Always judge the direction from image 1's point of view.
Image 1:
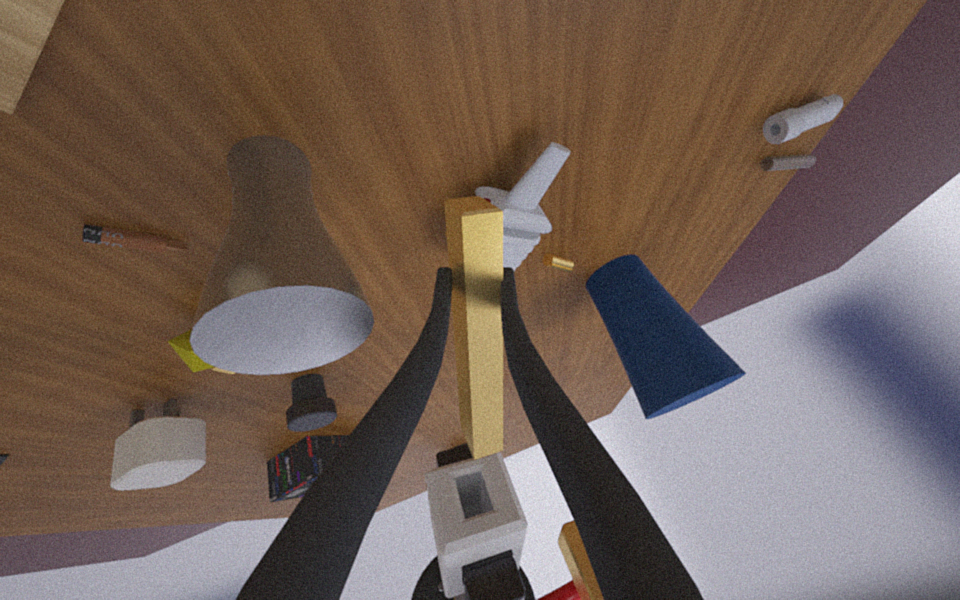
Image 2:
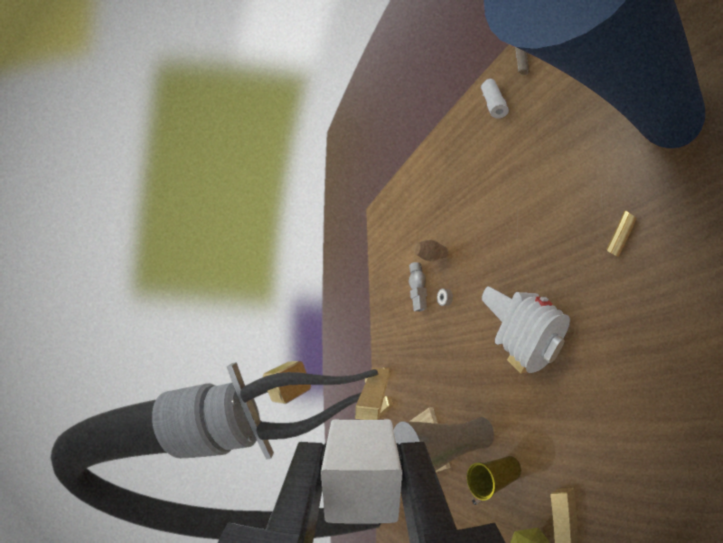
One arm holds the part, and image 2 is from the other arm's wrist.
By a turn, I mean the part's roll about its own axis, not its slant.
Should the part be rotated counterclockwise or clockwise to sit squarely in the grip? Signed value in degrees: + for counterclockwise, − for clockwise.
-20
